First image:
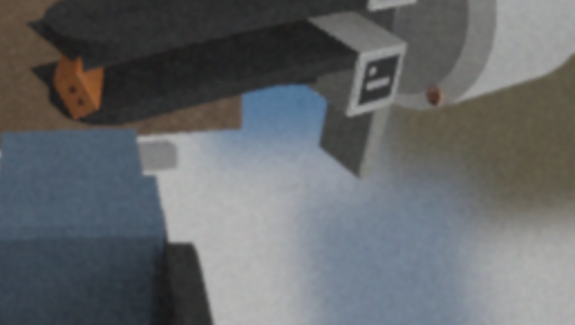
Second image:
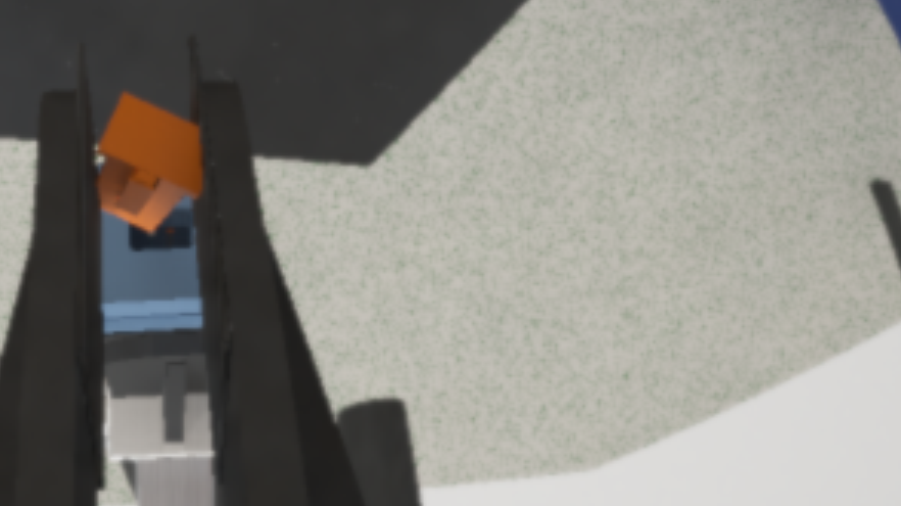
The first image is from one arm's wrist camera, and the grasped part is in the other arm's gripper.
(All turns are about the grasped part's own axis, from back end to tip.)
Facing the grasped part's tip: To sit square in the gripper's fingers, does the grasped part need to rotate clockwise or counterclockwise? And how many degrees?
clockwise, 27°
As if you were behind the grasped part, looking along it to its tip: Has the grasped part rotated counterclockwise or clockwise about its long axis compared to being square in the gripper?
clockwise
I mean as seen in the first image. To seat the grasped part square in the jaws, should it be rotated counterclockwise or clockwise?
clockwise
